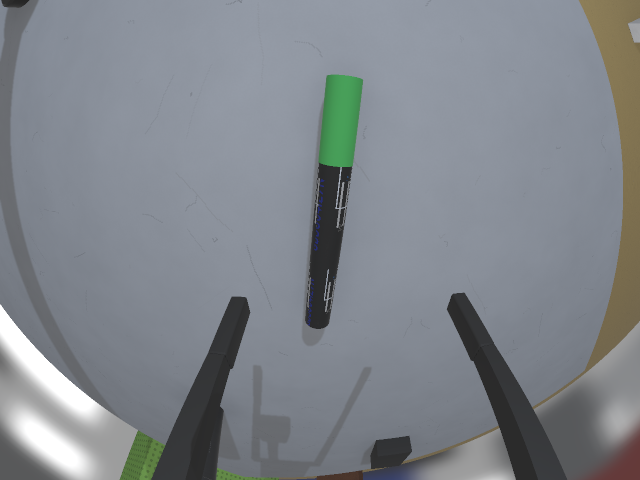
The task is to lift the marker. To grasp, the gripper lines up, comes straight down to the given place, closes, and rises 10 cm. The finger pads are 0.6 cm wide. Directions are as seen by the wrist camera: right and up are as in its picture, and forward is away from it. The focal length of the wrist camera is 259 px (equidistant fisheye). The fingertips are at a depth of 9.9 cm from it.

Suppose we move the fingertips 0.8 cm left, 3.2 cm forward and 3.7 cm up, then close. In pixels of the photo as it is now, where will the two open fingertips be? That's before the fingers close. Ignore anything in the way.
(249, 220) and (407, 219)

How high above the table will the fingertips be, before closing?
0.7 cm

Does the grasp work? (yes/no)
yes
